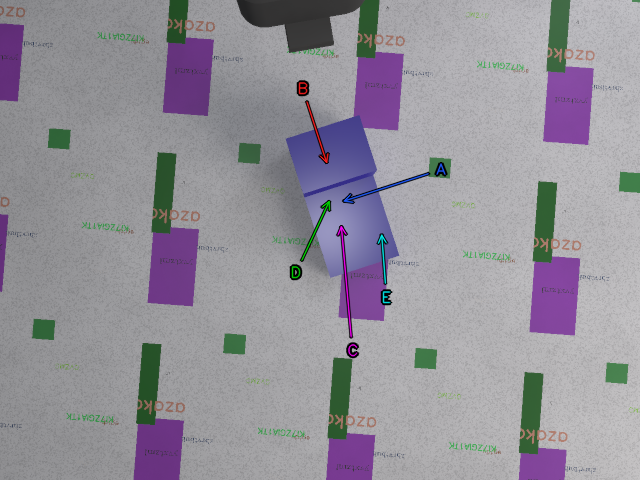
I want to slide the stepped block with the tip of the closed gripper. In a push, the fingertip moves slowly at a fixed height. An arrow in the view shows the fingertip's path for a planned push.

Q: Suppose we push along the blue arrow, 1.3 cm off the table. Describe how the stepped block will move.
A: It slides, and turns clockwise by about 20° (seen from above).
